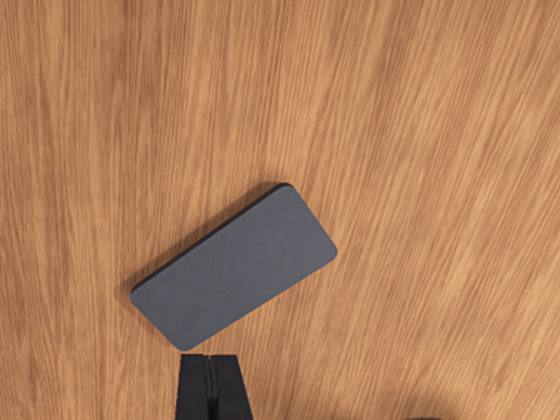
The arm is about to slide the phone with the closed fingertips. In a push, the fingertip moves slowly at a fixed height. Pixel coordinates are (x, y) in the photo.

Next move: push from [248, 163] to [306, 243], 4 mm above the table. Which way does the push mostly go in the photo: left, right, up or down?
down

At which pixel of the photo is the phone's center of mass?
[230, 273]

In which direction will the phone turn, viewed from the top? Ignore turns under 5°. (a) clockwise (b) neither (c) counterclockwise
a
